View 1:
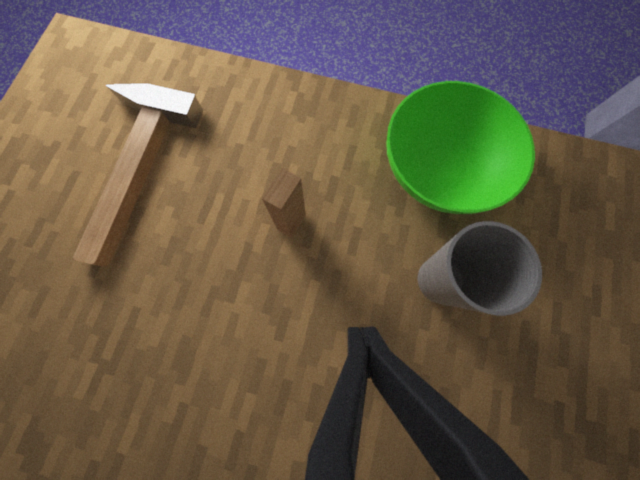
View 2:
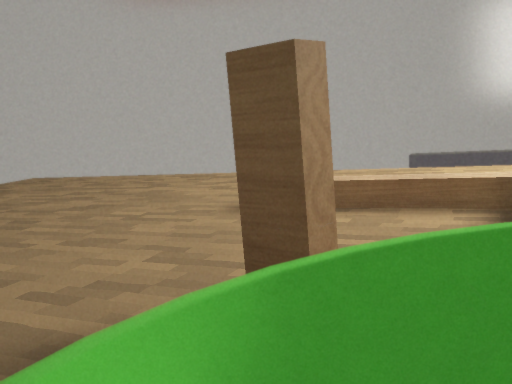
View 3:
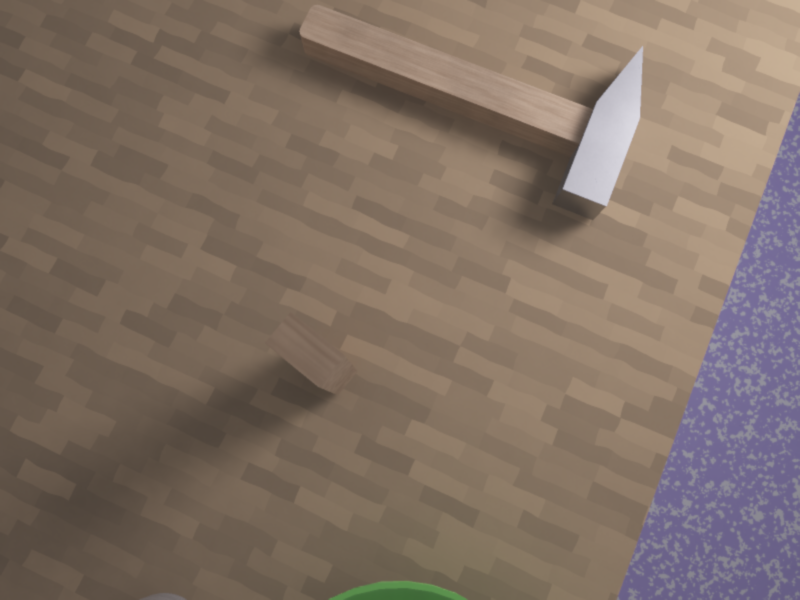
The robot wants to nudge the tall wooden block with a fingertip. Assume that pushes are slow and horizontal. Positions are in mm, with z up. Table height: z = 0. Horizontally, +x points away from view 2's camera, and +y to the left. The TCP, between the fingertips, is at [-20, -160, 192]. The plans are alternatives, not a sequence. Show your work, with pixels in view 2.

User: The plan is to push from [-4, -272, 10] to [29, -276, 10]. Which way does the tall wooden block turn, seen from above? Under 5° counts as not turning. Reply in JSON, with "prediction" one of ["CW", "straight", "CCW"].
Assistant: Center of mass: [284, 179]
Path: [244, 294] to [255, 268]
Looking along the push, its line passes 18 mm left of the center of mass.
Pushing on the left turns it clockwise.
Answer: {"prediction": "CW"}

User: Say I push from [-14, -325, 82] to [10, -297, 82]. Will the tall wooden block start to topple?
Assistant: Center of mass: [284, 179]
Path: [376, 98] to [292, 106]
The push is 82 mm up, and the edge of the base is 18 mm past the center of mass.
Tipping takes table friction over about 0.2, and most tables have more.
Answer: Yes

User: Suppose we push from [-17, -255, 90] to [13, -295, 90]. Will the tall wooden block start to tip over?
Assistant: Center of mass: [284, 179]
Path: [175, 92] to [285, 86]
The push is 90 mm up, and the edge of the base is 10 mm past the center of mass.
Tipping takes table friction over about 0.1, and most tables have more.
Answer: Yes

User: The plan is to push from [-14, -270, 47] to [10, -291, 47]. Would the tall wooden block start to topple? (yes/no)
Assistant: Center of mass: [284, 179]
Path: [229, 210] to [283, 194]
The push is 47 mm up, and the edge of the base is 10 mm past the center of mass.
Tipping takes table friction over about 0.2, and most tables have more.
Answer: yes
